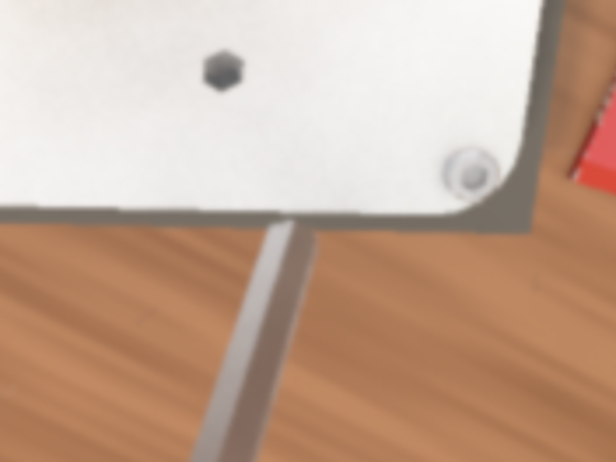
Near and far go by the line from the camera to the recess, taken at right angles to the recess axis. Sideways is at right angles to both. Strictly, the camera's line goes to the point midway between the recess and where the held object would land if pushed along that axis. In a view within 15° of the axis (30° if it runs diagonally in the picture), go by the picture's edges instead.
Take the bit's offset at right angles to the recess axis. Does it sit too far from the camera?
Yes.
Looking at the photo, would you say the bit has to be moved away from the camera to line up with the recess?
No
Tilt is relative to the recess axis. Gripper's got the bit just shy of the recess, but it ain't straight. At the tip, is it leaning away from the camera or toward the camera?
Toward
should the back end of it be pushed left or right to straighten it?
right
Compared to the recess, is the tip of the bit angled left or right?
Right.
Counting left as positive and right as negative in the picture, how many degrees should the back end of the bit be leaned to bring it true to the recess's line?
-23°
